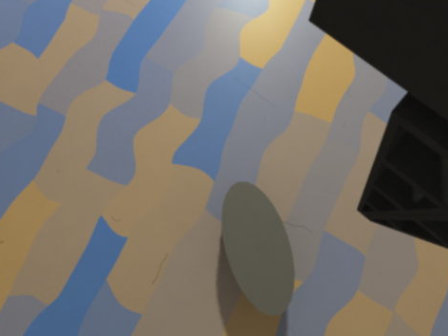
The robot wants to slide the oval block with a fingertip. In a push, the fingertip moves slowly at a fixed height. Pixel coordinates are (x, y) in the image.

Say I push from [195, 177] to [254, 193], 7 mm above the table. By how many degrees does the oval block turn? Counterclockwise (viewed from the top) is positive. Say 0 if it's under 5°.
-25

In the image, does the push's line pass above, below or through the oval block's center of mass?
Above it

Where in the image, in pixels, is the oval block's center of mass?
[255, 244]
